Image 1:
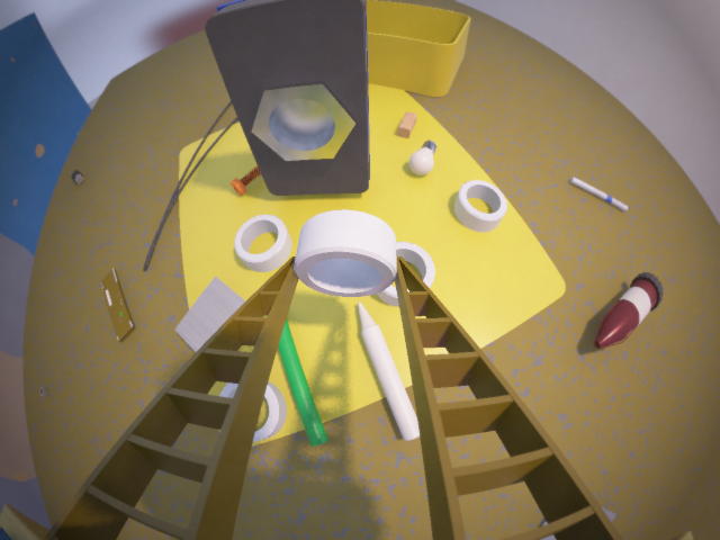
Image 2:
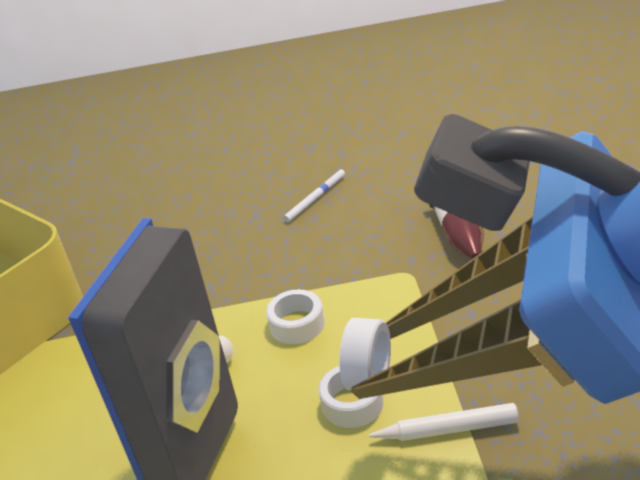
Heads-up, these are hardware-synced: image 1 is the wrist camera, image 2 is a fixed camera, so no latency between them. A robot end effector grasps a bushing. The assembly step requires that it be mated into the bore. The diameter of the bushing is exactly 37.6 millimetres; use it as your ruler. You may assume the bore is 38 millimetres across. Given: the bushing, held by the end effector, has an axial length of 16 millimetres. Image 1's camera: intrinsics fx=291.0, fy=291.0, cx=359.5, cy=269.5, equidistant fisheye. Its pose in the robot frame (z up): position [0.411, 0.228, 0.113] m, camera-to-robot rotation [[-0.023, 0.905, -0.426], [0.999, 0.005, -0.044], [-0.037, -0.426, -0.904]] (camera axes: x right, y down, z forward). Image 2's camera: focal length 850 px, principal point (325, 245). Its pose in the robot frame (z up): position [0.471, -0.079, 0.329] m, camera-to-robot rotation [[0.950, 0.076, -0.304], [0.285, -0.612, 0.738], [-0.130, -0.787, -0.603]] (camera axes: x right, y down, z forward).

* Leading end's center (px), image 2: (351, 353)
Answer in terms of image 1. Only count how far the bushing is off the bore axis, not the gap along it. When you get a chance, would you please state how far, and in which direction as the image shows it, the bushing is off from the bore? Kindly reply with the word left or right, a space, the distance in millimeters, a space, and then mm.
right 29 mm
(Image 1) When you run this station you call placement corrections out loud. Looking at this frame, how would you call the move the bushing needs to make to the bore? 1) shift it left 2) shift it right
1
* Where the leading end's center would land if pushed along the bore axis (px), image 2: (219, 338)
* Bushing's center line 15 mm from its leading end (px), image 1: (344, 275)
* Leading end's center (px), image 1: (347, 241)
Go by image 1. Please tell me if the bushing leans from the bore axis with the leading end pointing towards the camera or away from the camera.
Away
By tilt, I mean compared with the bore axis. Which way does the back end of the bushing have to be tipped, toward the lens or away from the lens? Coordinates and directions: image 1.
Away from the lens
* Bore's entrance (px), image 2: (197, 377)
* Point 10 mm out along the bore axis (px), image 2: (215, 379)
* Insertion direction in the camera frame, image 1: [0.02, -0.90, 0.43]
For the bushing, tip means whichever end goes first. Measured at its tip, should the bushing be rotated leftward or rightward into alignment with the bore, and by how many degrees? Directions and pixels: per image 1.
Leftward, 2°
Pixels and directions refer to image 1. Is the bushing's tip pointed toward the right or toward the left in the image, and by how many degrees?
Toward the right, 2°
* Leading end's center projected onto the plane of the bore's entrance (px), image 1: (354, 123)
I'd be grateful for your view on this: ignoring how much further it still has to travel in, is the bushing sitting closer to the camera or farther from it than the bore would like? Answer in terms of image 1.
closer
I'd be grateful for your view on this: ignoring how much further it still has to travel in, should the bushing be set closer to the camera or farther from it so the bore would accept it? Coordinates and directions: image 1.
farther
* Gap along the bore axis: 76 mm
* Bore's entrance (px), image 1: (301, 126)
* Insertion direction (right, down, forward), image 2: [-0.95, -0.08, 0.30]
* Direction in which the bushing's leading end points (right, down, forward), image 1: [0.05, -0.88, 0.48]
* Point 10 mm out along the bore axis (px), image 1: (298, 137)
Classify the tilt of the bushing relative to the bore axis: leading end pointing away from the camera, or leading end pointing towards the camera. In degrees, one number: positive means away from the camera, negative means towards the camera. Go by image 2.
4
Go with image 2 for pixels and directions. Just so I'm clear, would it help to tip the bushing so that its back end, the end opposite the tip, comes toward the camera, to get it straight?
No
